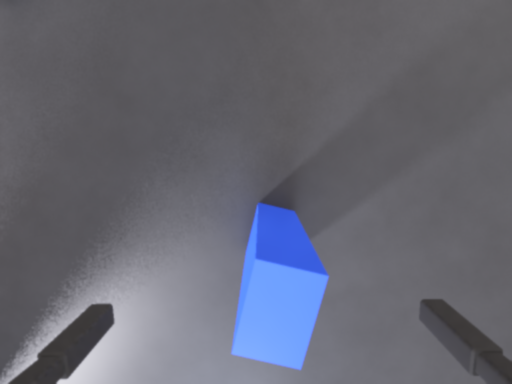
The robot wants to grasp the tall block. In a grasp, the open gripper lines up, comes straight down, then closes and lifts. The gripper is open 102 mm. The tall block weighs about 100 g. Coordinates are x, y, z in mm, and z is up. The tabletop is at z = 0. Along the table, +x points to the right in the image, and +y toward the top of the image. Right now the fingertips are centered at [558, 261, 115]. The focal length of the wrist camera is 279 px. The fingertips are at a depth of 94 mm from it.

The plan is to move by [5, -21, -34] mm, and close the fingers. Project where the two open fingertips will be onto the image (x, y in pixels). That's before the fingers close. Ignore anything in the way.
[167, 312] and [384, 309]

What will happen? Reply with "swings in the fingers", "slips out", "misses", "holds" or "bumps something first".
holds
